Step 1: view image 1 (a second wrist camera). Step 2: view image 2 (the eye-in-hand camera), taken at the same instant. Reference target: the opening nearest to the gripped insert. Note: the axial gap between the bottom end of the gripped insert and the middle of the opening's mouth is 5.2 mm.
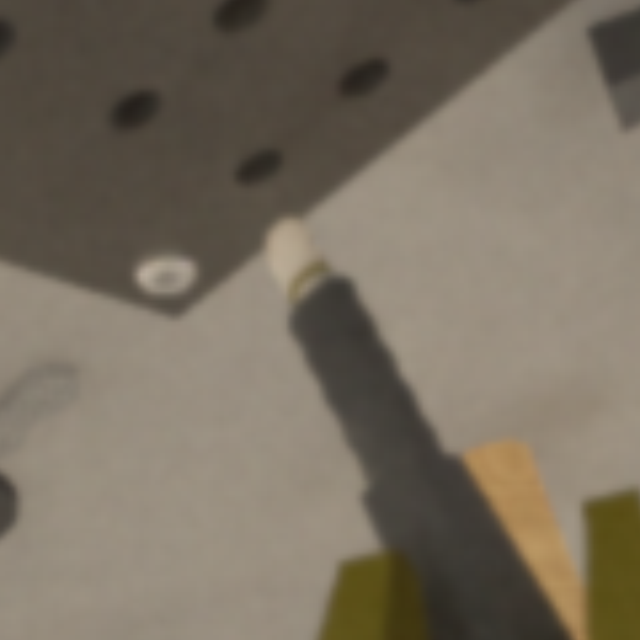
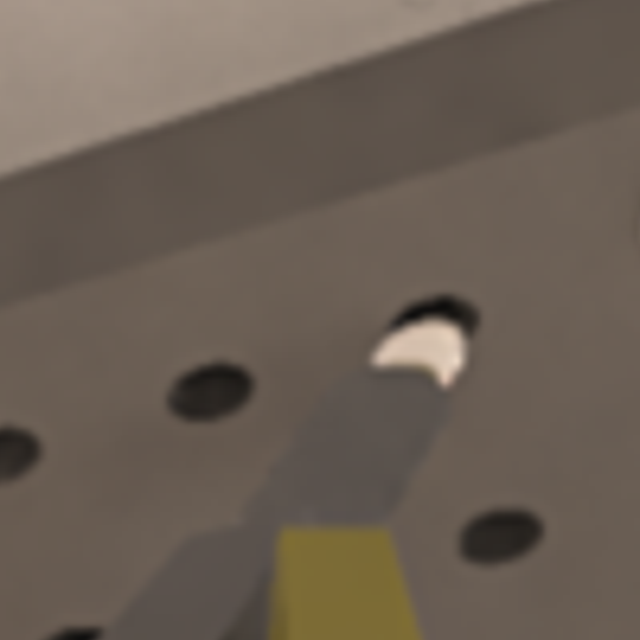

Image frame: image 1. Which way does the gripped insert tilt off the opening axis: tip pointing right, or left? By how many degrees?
11° left
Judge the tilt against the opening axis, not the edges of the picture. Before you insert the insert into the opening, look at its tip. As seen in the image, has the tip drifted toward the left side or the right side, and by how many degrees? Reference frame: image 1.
The left side, 11 degrees
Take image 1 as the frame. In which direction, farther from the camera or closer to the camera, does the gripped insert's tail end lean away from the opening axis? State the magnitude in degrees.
9° closer
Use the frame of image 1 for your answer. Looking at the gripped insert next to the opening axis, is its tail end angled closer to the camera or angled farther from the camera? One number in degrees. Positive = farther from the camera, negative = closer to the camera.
-9
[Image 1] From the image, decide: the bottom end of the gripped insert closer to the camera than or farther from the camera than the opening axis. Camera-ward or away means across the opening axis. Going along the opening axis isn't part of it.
farther
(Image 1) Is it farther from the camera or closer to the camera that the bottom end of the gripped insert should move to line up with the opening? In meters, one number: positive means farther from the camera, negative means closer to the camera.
-0.0008
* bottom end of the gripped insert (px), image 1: (282, 233)
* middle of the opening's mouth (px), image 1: (259, 167)
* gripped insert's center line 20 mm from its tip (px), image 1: (394, 445)
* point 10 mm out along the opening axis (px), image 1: (288, 287)
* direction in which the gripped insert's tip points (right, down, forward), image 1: [-0.43, -0.80, 0.42]
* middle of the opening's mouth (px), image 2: (433, 326)
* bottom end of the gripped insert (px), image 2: (427, 345)
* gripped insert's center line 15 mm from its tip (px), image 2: (331, 492)
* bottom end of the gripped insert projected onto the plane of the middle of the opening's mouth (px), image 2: (429, 307)
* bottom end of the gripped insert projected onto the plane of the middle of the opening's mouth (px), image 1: (267, 173)
